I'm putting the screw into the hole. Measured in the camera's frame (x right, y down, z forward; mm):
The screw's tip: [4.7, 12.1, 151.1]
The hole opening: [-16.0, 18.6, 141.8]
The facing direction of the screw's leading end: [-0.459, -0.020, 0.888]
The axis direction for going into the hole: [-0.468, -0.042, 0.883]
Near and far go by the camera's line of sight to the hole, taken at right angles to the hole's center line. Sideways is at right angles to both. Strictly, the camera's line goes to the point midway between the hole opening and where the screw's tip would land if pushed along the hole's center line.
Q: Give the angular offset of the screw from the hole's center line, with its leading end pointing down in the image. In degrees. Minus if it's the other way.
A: +1

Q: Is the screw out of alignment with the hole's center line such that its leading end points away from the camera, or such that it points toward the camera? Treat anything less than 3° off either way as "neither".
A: neither

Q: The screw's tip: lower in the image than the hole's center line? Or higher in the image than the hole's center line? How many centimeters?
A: higher, 1.32 cm

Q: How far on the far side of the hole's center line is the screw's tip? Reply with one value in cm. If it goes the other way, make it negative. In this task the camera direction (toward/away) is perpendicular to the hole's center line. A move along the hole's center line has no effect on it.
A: +1.95
